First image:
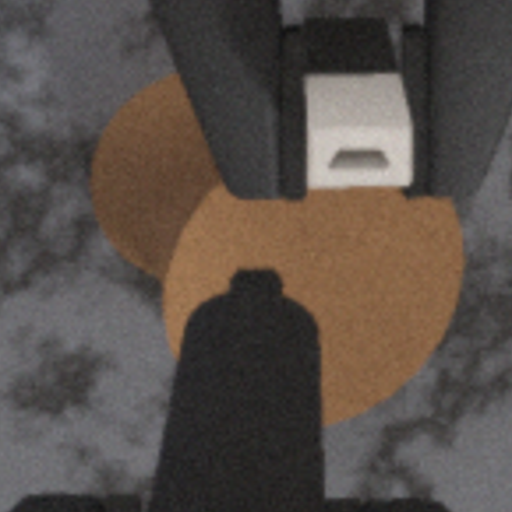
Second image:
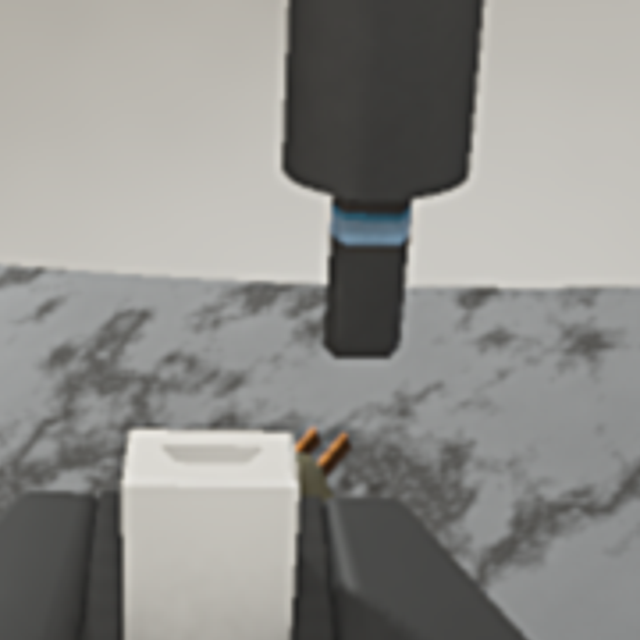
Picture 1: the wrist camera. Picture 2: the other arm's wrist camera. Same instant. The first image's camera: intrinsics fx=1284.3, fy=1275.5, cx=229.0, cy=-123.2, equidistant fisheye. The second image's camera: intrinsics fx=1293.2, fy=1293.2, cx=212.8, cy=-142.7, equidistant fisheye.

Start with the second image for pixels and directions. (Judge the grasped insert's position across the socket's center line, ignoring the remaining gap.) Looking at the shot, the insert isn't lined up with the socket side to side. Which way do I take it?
Left
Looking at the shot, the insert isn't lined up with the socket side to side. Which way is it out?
Right
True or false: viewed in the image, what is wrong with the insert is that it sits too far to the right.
True
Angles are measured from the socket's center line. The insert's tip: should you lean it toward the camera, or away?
toward
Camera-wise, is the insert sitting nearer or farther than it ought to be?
farther
